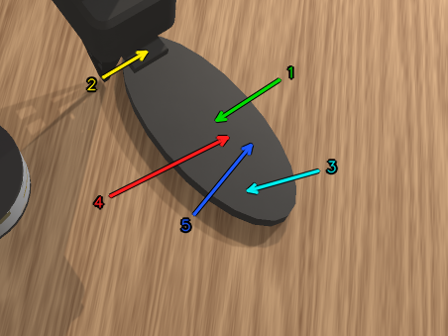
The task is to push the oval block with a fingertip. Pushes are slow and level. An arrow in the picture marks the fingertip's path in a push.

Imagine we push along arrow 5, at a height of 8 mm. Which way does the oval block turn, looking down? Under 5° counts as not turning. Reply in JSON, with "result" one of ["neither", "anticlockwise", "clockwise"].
{"result": "anticlockwise"}
